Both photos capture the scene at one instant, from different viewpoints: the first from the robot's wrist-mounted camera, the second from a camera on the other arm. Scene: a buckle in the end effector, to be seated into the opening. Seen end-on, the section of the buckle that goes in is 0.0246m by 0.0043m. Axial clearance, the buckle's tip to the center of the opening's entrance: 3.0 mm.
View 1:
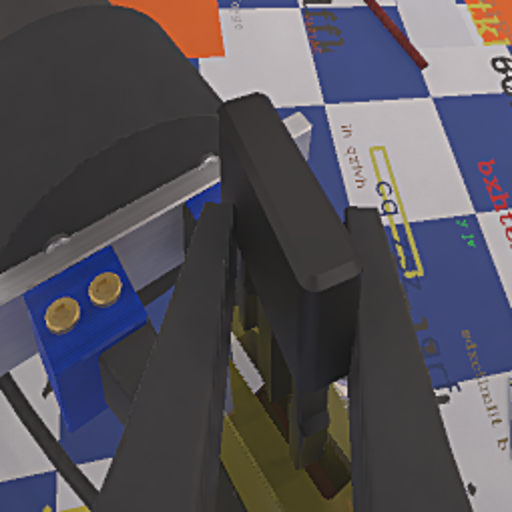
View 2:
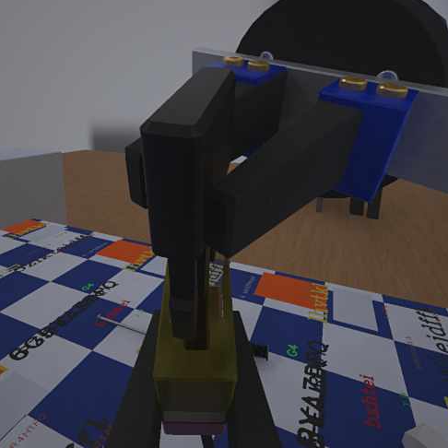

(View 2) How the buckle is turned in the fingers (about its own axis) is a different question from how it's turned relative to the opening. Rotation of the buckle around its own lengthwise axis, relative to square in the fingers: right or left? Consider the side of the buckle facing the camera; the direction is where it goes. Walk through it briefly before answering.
Across its tip, its midline runs from [187, 288] to [206, 292]
Square in the fingers, that would run from [189, 284] to [204, 295]
So it's rolled about 25° right
Answer: Right
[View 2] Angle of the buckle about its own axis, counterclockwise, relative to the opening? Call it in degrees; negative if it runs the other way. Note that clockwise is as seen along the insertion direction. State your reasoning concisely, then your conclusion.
Across its tip, its midline runs from [187, 288] to [206, 292]
Matched to the opening, that would run from [187, 290] to [206, 290]
So it's rolled about 13° clockwise
Answer: -13
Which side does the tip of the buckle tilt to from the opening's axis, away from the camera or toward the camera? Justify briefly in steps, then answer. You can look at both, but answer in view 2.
Tip at [196, 290]
30 mm back along its center line: [198, 174]
If it were straight, that would be at [199, 184]
The difference has a component of 9.9 px away from the camera
At about 3.8 px/mm, that's 9.9 / 3.8 = 2.6 mm
Its rear end leans asin(2.6 / 30) = 5° that way, so its tip points toward the camera
Answer: Toward
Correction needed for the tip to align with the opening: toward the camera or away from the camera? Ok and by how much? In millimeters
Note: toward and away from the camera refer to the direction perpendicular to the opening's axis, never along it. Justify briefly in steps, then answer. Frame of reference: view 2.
View 2: tip at [196, 290], opening at [197, 289]
View 1: tip at [277, 381], opening at [285, 405]
Let g be the gap along the axis, d the offset away from view 2's camera, and s the offset to the right in view 2
s ≈ -0.1 mm
In view 2 it looks -0.1 mm out along the axis: 0.53 g + 0.85 d = -0.1
In view 1 it looks 2.9 mm out along the axis: 0.49 g - 0.73 d - 0.47 s = 2.9
Solving: g = 2.9 mm, d = -1.9 mm
Answer: Away, 1.9 mm
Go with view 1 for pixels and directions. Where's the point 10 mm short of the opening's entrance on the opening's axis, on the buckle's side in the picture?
[282, 362]
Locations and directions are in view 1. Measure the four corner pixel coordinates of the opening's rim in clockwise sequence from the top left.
[224, 347], [252, 326], [358, 473], [327, 504]
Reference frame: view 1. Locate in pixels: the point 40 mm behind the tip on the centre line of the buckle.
[281, 196]
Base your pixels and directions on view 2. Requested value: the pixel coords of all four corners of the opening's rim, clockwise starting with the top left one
[188, 245], [208, 245], [210, 350], [182, 349]
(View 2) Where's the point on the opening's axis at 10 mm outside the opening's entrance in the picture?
[198, 263]
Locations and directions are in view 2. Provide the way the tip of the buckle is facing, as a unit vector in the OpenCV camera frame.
[-0.02, 0.85, 0.53]
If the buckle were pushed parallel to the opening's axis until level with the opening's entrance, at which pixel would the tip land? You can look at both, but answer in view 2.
[196, 297]
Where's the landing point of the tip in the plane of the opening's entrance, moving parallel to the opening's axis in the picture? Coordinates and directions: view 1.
[278, 393]
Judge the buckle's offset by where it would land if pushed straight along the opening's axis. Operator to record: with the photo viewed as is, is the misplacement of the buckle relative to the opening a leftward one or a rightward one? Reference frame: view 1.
Leftward
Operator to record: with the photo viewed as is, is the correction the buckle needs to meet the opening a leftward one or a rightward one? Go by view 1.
Rightward
